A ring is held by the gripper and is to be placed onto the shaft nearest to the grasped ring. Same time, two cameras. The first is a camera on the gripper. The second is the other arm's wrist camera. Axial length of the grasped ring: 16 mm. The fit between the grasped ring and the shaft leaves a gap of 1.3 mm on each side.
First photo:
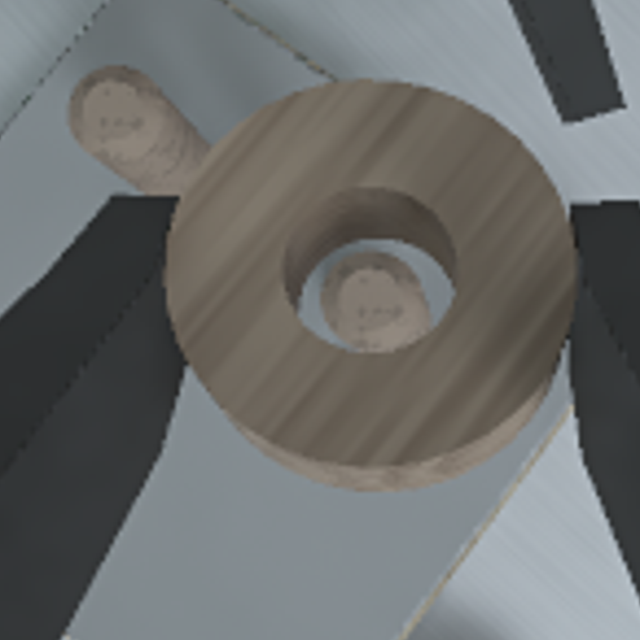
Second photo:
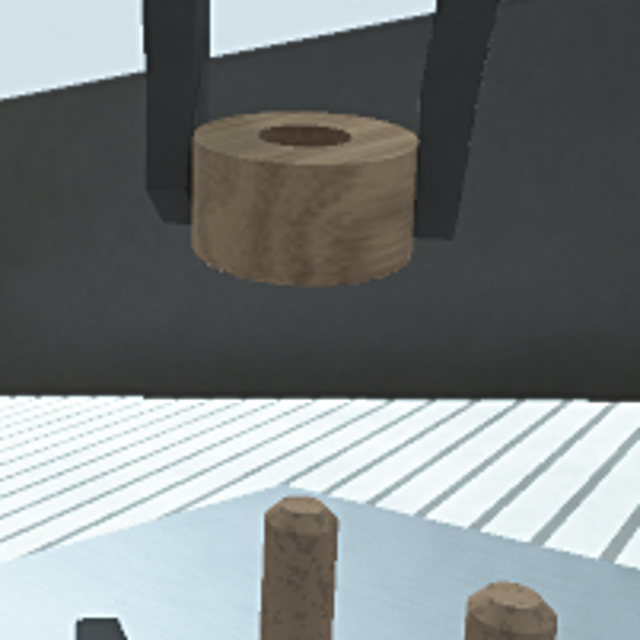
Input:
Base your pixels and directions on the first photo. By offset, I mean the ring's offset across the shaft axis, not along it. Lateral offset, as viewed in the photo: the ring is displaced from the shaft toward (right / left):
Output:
Right

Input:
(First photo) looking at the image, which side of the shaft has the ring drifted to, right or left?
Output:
right

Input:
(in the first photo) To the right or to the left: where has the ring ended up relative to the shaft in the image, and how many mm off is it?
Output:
To the right, 2.3 mm

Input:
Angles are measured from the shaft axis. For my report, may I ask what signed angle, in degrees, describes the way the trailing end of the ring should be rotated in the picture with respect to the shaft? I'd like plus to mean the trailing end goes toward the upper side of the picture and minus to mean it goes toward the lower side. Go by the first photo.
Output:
-9°

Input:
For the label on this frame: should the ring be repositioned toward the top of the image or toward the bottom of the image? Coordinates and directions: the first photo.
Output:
Top

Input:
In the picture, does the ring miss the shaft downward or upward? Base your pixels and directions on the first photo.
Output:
It misses downward in the picture.

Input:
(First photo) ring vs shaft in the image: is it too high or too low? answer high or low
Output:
low
